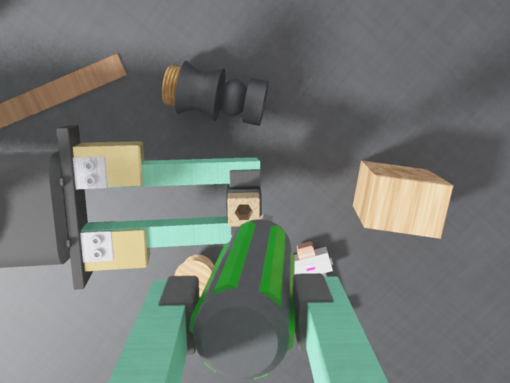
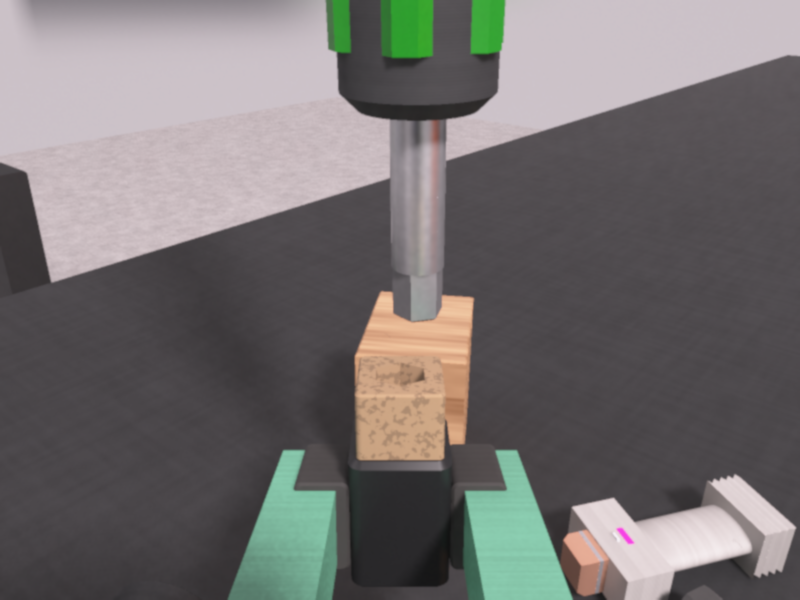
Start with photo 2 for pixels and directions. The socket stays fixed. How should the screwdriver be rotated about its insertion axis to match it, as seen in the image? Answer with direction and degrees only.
counterclockwise 16 degrees
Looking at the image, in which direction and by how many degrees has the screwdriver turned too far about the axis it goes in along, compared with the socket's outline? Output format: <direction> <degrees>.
clockwise 16
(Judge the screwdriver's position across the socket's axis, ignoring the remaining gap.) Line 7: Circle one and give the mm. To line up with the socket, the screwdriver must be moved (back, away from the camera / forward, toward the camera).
Forward, toward the camera, 11.5 mm
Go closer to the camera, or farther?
Closer.
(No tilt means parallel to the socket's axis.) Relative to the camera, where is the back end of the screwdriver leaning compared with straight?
Toward the camera
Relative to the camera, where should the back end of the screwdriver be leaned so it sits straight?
Away from the camera
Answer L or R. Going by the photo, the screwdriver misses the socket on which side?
R
